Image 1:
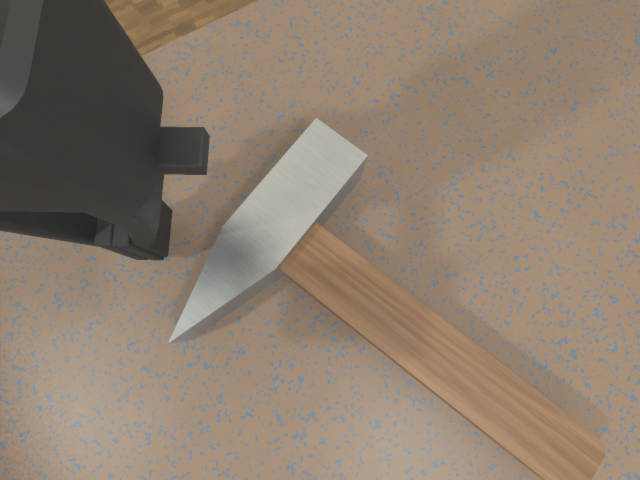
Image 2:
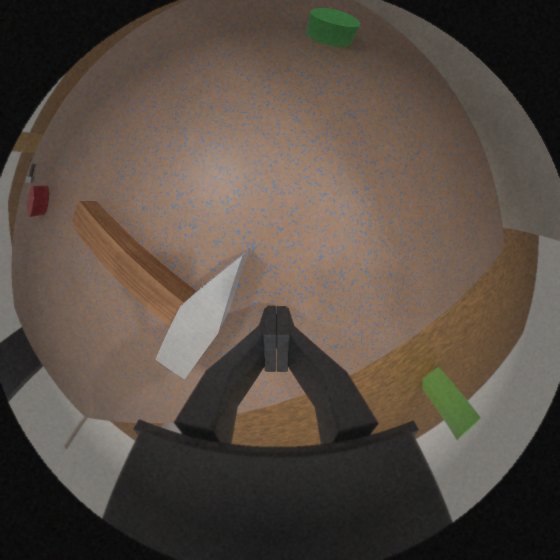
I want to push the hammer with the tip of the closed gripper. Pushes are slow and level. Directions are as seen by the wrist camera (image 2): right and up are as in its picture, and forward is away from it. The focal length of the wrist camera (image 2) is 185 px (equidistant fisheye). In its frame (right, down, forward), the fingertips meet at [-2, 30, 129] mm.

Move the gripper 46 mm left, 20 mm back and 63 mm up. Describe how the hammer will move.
It slides, and turns counterclockwise by about 30° (seen from above).
